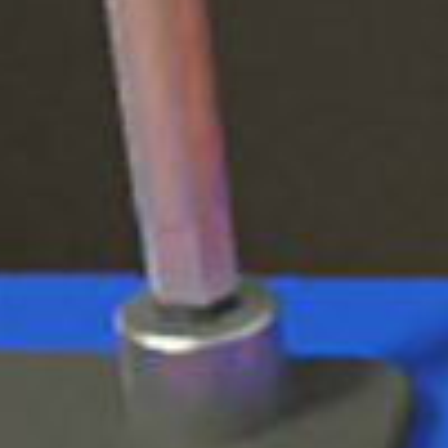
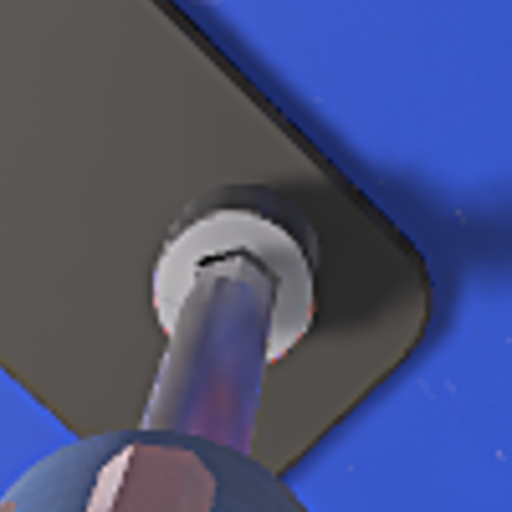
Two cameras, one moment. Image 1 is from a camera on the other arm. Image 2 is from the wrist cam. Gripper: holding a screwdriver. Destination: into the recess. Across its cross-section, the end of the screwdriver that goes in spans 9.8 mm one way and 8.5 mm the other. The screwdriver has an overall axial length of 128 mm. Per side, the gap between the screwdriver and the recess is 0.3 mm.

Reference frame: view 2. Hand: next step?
It's lined up and straight, so slide it straight in.
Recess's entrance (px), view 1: (197, 305)
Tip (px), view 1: (194, 290)
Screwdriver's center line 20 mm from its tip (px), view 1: (171, 117)
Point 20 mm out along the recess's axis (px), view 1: (174, 133)
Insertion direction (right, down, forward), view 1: [0.10, 0.87, 0.49]
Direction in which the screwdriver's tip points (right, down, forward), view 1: [0.09, 0.87, 0.49]
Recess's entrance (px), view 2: (233, 292)
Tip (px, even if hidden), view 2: (231, 297)
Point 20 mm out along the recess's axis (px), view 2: (219, 348)
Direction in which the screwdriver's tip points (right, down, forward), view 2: [0.12, -0.48, 0.87]
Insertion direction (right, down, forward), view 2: [0.13, -0.48, 0.87]
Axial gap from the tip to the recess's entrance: 1.8 mm
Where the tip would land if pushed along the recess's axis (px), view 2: (232, 292)
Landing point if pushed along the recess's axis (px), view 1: (196, 305)
